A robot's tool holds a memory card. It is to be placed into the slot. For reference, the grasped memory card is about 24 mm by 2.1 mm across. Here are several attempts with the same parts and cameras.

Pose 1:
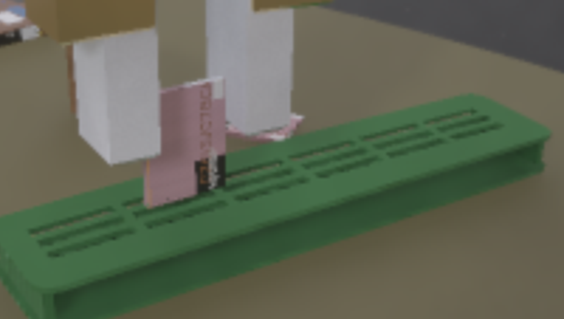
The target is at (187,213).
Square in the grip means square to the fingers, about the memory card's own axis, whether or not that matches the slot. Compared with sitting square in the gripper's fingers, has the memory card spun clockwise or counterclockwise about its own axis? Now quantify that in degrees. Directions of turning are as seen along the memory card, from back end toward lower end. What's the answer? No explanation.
counterclockwise, 4°

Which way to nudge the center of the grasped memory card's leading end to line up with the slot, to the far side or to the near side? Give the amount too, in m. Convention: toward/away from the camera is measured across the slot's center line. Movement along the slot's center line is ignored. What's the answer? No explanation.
far side, 0.0006 m

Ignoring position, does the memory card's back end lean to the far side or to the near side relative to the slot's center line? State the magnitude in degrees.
0°

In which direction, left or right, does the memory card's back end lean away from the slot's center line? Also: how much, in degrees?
0°

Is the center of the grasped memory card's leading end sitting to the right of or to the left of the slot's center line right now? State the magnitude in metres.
left, 0.0004 m
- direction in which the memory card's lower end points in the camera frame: [0.02, 0.82, 0.57]
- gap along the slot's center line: 0.0059 m

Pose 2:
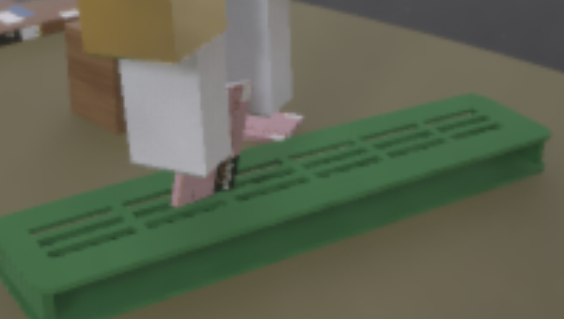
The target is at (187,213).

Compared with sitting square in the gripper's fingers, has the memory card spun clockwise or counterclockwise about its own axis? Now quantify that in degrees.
clockwise, 14°

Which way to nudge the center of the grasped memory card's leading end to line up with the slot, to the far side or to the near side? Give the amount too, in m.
near side, 0.0026 m

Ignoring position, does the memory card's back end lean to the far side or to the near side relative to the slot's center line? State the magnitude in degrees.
far side, 2°

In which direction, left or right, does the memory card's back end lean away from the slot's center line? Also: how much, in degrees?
right, 9°

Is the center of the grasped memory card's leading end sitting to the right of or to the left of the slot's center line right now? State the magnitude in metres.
right, 0.0046 m
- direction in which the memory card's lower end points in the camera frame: [-0.13, 0.83, 0.54]
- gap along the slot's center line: 0.0042 m

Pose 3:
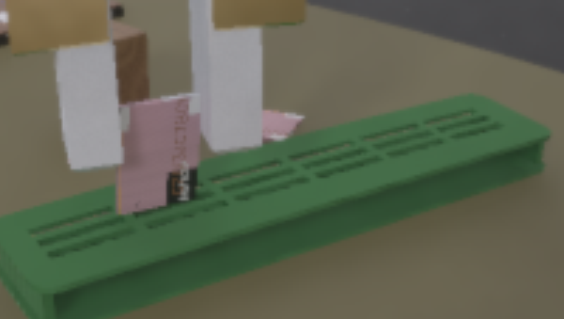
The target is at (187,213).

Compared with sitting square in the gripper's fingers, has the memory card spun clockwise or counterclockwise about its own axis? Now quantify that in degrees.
counterclockwise, 16°

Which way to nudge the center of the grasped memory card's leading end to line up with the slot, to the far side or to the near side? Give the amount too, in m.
near side, 0.0033 m

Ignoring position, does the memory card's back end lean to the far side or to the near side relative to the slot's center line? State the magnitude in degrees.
near side, 1°

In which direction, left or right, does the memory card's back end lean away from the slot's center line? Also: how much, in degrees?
right, 4°

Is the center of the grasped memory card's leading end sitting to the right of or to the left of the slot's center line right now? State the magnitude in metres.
left, 0.0085 m
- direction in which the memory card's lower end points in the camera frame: [-0.04, 0.81, 0.59]
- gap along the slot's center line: 0.0010 m

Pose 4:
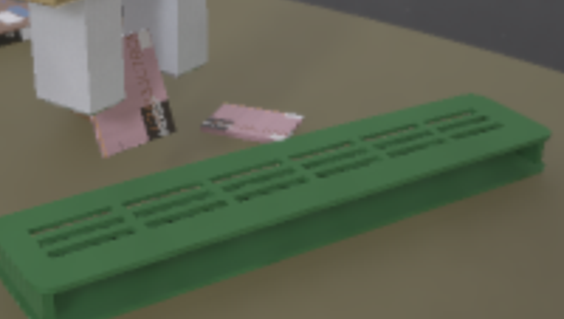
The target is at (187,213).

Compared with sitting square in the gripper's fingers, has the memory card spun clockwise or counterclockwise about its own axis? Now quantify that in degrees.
clockwise, 21°

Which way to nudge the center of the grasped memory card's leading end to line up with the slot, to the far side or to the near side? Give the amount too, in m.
near side, 0.0257 m

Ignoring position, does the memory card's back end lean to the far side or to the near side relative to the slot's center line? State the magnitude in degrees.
far side, 14°

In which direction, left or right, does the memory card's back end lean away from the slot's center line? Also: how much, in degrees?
left, 13°

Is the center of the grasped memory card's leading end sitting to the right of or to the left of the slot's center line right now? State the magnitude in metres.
left, 0.0128 m
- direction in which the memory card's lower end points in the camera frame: [0.26, 0.90, 0.35]
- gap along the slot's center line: 0.0095 m

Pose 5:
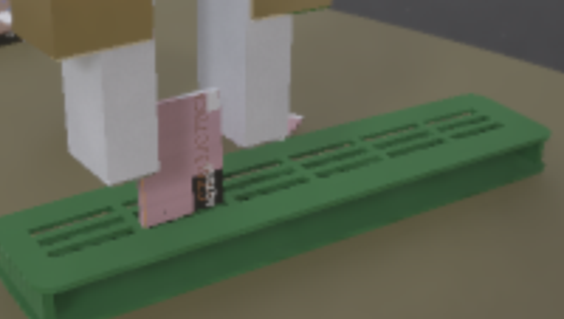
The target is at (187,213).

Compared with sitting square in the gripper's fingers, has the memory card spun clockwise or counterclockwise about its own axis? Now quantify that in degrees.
0°

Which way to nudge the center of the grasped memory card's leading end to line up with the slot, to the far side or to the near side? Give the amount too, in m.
far side, 0.0121 m

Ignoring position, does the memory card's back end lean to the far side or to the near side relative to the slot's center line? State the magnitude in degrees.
far side, 2°

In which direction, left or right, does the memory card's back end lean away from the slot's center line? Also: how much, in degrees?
left, 2°

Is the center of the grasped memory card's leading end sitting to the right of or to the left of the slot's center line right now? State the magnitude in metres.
left, 0.0011 m
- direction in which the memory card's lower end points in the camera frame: [0.06, 0.83, 0.55]
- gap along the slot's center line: 0.0068 m

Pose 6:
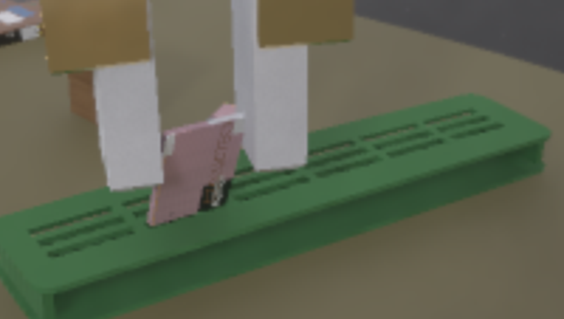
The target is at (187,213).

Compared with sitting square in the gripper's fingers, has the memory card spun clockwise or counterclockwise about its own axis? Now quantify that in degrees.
counterclockwise, 18°

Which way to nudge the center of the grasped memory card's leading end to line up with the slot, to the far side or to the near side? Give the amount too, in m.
far side, 0.0002 m

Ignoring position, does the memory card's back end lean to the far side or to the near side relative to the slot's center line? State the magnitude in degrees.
near side, 16°

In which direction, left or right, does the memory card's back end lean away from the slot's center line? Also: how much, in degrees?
right, 9°

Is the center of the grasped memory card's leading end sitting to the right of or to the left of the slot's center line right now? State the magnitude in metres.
right, 0.0001 m
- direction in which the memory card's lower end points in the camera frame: [-0.13, 0.63, 0.77]
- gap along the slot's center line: 0.0004 m
